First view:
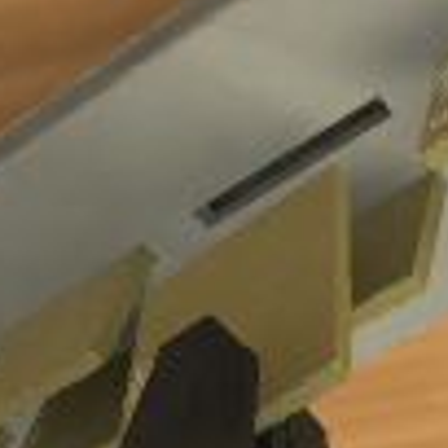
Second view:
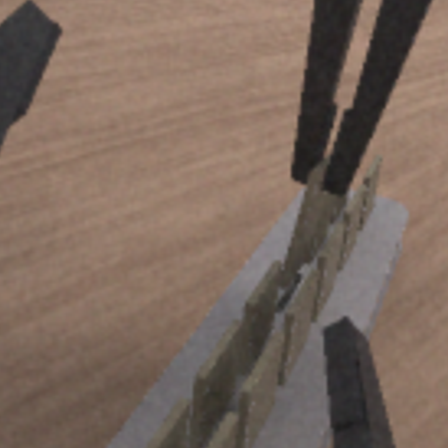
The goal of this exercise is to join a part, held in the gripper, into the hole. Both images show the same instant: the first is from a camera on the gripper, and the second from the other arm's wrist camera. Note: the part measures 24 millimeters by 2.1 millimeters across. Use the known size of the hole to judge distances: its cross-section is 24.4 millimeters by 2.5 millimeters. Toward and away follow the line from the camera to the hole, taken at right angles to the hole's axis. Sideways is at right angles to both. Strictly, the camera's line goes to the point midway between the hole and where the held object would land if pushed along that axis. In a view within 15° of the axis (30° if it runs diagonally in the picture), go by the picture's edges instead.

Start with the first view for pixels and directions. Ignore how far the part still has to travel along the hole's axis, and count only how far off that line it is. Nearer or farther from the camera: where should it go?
nearer
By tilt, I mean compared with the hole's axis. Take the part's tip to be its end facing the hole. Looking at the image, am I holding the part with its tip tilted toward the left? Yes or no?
Yes
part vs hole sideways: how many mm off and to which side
1.6 mm, left
